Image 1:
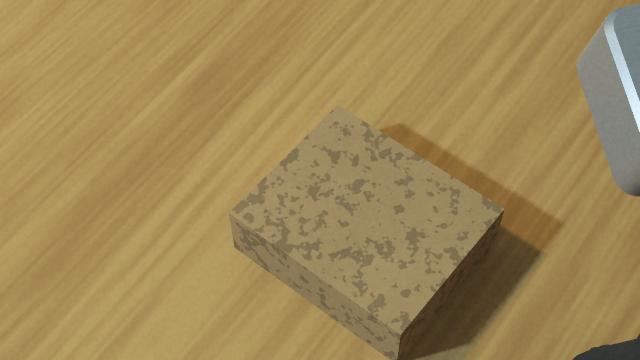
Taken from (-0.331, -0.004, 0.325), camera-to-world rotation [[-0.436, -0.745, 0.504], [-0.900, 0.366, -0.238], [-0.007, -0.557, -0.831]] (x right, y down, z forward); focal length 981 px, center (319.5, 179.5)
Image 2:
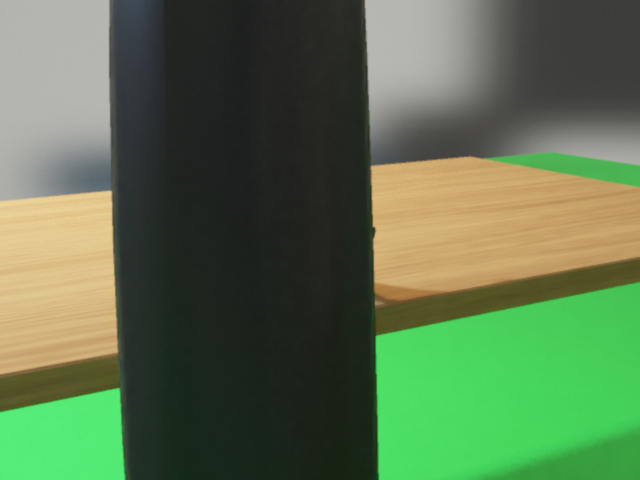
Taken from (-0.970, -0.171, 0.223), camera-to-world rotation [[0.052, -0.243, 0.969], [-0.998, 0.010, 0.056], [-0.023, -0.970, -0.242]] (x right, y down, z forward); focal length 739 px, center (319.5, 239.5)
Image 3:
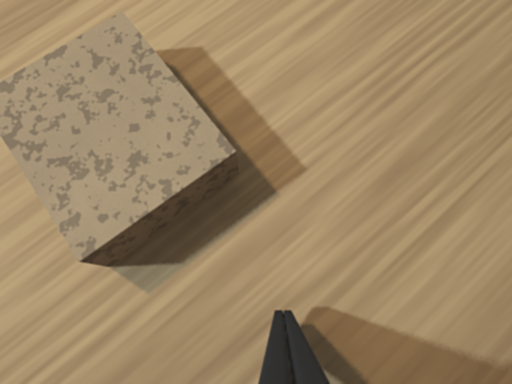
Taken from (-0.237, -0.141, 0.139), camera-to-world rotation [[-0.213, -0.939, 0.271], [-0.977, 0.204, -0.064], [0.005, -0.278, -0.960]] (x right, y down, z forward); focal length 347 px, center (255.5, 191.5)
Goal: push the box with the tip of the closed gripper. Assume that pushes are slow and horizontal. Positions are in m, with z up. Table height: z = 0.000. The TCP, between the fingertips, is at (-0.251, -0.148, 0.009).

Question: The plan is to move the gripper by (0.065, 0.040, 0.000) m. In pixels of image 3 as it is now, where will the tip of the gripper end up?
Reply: (144, 180)

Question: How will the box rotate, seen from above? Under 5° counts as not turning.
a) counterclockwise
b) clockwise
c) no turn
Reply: c
